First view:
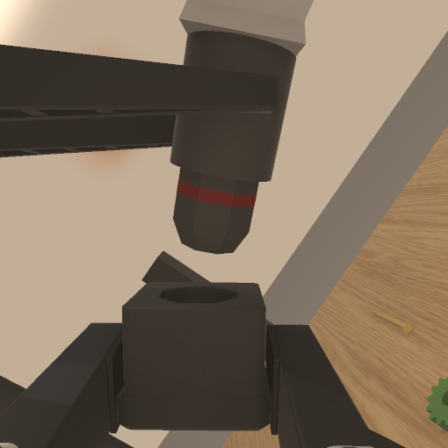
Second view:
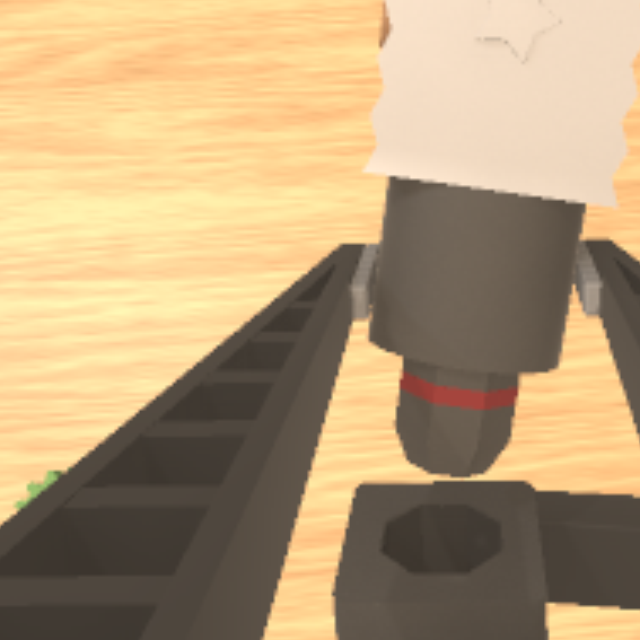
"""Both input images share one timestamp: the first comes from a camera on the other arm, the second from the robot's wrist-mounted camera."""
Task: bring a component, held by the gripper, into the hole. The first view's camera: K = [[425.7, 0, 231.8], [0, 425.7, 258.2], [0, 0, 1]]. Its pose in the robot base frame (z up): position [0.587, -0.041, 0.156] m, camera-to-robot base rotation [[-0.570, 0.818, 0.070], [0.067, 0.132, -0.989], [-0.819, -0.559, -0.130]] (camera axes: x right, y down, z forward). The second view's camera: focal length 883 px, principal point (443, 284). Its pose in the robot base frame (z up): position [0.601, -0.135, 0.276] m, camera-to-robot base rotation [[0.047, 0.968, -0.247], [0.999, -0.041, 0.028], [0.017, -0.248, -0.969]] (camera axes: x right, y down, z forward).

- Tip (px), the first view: (208, 245)
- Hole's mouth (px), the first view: (198, 294)
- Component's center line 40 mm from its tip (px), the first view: (243, 42)
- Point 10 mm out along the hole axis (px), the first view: (198, 248)
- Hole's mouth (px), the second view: (441, 535)
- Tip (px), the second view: (447, 460)
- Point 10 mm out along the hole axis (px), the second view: (439, 474)
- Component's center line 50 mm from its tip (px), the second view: (500, 99)
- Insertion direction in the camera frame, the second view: [0.03, 0.94, 0.34]
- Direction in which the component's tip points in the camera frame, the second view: [-0.14, 0.97, 0.18]
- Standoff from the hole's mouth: 11 mm
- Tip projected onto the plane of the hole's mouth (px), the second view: (449, 526)
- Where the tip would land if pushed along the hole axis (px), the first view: (207, 295)

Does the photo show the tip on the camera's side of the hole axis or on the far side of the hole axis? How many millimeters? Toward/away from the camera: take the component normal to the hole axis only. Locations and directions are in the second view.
Far side, 2 mm

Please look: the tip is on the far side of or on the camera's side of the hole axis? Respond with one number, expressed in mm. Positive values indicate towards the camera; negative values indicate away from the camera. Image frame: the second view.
-2

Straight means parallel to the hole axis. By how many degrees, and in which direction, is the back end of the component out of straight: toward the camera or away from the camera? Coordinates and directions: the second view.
10°, away from the camera

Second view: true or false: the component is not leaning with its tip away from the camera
true

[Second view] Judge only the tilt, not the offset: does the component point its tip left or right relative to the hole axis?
Left

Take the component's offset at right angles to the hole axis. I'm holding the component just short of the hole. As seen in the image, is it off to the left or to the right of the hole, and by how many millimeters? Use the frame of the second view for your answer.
To the right, 1 mm

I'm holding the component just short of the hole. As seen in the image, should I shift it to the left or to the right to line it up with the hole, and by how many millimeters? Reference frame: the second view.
To the left, 1 mm

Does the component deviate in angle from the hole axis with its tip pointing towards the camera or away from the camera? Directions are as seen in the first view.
Away
